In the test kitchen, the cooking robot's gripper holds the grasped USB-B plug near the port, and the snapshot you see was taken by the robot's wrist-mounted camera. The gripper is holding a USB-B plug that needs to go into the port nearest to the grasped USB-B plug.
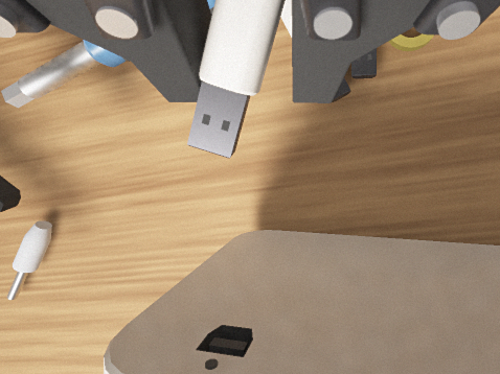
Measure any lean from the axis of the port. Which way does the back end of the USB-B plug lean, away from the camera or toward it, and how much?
Toward the camera, 16 degrees.
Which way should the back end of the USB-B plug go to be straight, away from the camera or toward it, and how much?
Away from the camera, 16 degrees.
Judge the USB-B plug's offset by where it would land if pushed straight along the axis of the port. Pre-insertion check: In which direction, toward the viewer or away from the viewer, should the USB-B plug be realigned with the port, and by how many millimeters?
Toward the viewer, 7.4 mm
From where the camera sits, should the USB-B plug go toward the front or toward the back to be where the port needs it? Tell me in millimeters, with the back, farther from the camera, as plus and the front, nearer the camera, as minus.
-7.4 mm
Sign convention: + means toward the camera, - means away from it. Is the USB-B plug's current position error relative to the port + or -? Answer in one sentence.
The error is -.
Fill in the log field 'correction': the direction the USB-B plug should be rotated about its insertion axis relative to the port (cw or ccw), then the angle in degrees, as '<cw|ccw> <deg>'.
cw 12
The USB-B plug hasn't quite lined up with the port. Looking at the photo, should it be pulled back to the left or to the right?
It should be pulled back to the right.
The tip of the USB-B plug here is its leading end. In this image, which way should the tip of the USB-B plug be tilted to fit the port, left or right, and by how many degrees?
Right, 14 degrees
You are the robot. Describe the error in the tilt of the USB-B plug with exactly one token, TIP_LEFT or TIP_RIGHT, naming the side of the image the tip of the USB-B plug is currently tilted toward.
TIP_LEFT
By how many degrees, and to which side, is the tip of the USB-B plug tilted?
14° to the left
